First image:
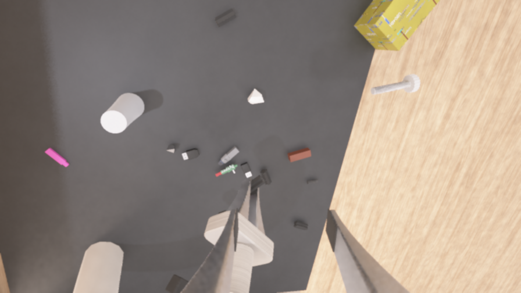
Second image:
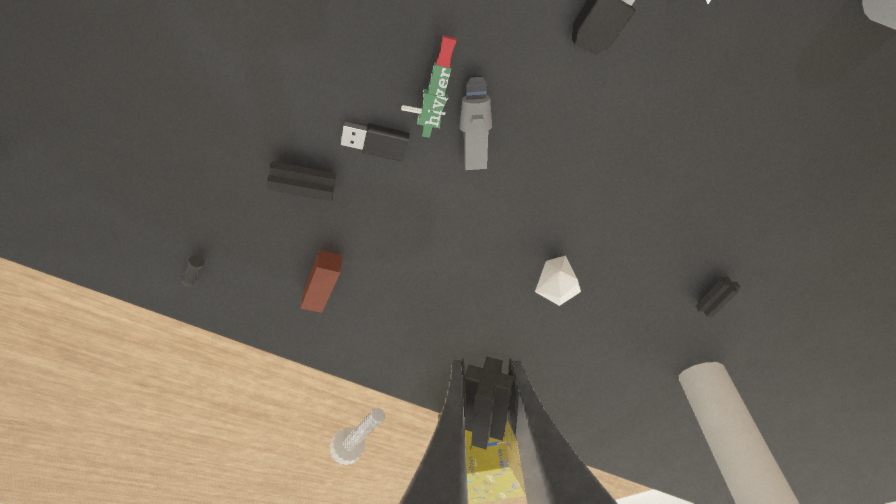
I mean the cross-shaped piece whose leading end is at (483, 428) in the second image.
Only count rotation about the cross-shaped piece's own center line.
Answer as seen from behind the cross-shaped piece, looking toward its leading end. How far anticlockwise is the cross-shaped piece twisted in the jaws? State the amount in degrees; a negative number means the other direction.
-17
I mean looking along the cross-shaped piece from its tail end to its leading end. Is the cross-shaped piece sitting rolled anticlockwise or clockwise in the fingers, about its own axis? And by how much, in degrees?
clockwise, 17 degrees
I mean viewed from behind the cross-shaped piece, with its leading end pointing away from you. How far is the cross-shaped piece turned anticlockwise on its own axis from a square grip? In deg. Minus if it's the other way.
-17
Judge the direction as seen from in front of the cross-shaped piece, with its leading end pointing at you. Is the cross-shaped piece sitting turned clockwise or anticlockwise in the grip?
anticlockwise
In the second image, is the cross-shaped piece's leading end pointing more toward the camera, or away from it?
away
